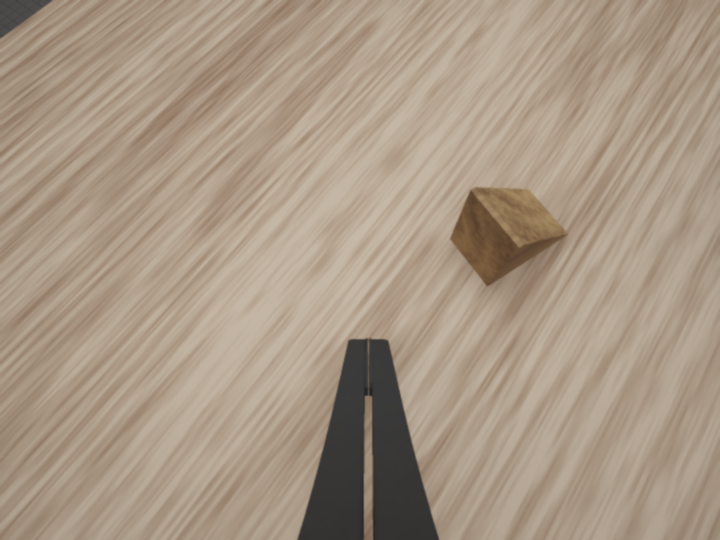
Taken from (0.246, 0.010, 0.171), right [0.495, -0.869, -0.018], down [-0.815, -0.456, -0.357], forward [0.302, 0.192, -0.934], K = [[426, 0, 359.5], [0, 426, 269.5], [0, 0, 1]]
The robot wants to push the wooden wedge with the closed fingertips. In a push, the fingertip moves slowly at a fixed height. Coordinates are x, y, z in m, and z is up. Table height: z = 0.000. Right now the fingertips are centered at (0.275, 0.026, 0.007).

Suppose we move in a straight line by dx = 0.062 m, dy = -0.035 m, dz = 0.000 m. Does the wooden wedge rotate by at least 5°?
Yes

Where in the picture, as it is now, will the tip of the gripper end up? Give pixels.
(514, 252)

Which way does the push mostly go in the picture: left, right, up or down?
right

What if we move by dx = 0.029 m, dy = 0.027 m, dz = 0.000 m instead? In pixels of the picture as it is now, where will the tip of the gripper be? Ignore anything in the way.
(344, 251)
